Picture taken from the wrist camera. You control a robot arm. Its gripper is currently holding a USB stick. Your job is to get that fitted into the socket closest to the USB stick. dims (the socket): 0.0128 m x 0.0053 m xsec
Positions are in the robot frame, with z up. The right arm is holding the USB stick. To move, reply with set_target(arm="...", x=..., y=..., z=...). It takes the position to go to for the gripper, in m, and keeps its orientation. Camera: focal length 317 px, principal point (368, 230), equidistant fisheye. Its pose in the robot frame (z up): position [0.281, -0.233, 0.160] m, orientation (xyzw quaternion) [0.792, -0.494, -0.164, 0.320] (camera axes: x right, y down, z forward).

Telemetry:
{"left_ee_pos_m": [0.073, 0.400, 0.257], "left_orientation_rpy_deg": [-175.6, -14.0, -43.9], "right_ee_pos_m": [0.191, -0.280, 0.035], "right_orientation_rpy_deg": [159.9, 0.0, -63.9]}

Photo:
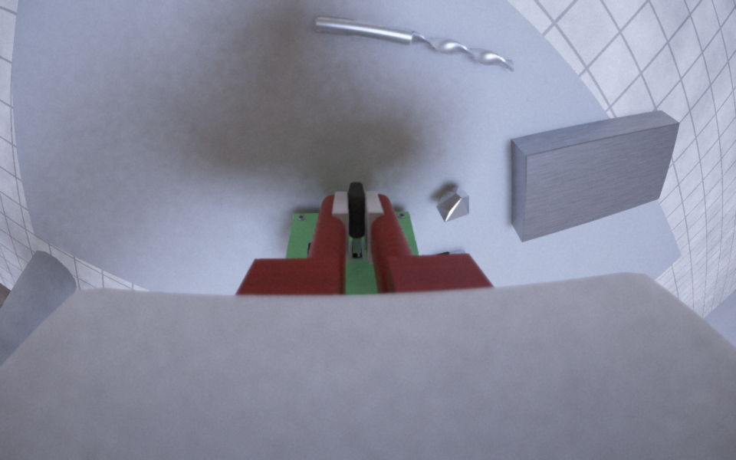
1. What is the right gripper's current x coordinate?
0.191

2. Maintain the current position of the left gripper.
set_target(arm="left", x=0.073, y=0.400, z=0.257)
